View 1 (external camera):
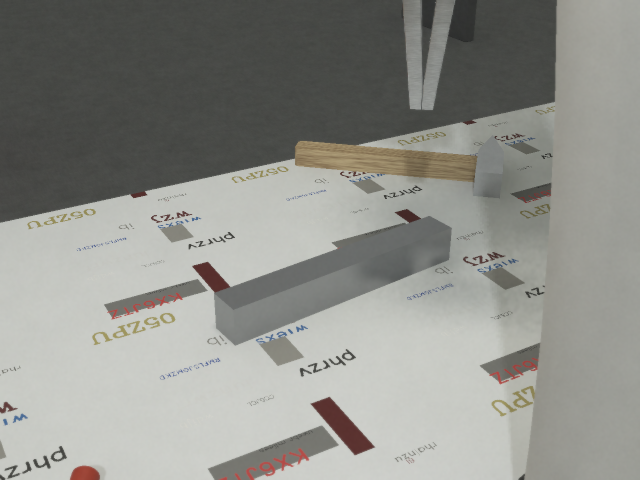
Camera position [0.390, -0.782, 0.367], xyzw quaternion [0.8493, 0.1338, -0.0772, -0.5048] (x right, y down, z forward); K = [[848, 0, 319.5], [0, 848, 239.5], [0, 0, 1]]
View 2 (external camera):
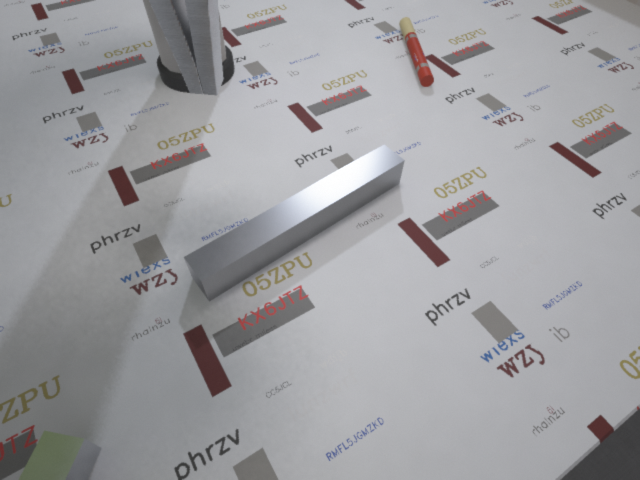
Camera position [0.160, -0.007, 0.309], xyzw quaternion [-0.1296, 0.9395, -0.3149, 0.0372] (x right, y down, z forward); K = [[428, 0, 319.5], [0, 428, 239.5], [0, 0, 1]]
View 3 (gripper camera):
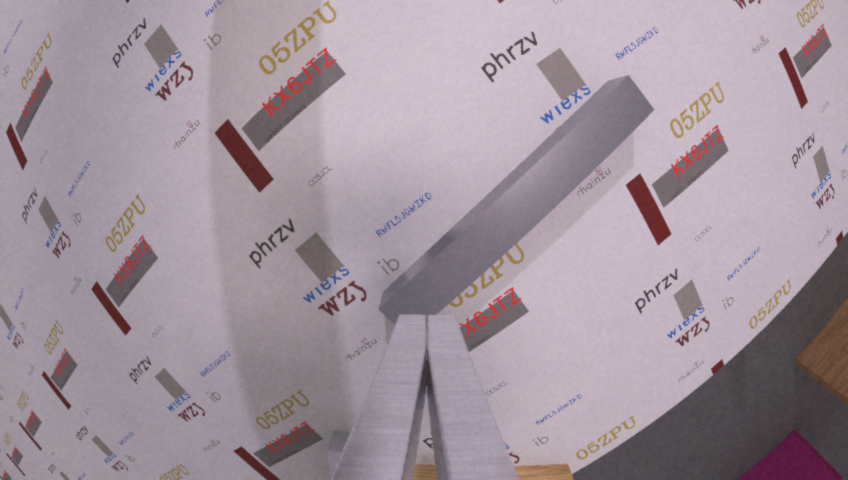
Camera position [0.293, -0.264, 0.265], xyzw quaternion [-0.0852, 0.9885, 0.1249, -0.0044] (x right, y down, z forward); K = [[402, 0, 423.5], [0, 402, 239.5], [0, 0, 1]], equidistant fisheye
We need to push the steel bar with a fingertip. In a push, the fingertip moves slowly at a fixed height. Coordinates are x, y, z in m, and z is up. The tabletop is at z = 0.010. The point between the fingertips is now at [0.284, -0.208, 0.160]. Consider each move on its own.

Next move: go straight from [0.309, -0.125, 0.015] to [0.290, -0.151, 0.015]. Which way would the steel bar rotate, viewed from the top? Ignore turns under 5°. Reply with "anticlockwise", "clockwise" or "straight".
straight

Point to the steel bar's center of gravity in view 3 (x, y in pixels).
[516, 203]

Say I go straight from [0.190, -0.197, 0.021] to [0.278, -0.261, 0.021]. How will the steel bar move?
It slides, and turns clockwise by about 35° (seen from above).

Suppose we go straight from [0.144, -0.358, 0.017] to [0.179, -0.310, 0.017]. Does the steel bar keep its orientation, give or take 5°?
Yes.
